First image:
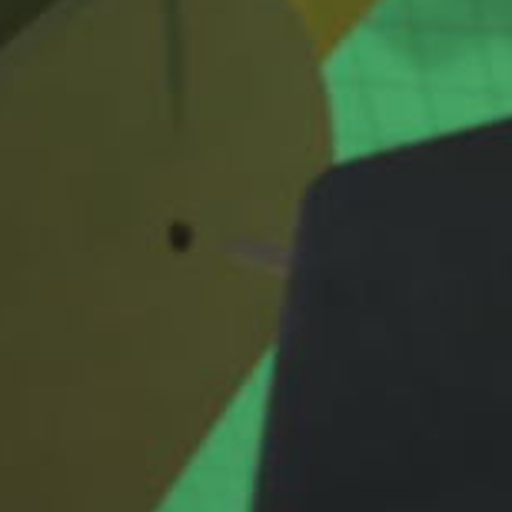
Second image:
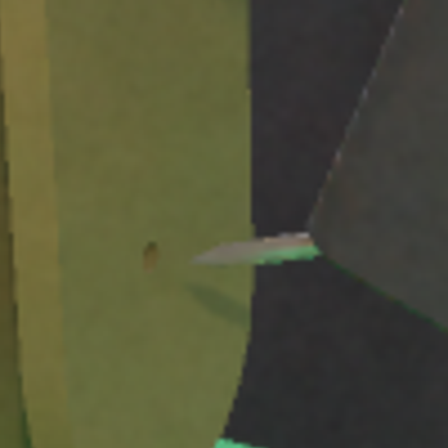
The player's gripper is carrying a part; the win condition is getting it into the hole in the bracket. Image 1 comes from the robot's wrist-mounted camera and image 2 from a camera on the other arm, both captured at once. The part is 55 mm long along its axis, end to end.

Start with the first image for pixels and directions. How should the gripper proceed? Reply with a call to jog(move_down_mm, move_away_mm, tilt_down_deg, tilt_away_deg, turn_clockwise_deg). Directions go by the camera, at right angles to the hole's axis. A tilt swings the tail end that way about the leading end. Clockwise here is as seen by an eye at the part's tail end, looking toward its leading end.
jog(-0.4, 0.1, -9, 11, 0)
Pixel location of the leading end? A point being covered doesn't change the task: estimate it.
(221, 241)
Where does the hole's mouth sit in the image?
(180, 234)
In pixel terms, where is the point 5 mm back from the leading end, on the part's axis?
(260, 252)
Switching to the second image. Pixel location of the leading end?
(191, 260)
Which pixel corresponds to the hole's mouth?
(150, 257)
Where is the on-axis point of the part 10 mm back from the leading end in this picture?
(283, 248)
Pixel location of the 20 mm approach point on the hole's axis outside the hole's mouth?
(341, 284)
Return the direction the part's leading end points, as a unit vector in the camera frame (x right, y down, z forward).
[-0.83, 0.08, 0.55]
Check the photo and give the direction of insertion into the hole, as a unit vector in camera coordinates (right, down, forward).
[-0.87, -0.15, 0.47]
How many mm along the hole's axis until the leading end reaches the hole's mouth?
4.6 mm
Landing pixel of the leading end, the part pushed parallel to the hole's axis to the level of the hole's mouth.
(149, 255)
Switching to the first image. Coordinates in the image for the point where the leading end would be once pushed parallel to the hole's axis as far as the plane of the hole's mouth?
(179, 239)
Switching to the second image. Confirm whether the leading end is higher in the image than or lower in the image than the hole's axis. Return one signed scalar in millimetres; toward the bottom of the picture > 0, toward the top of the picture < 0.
-0.2
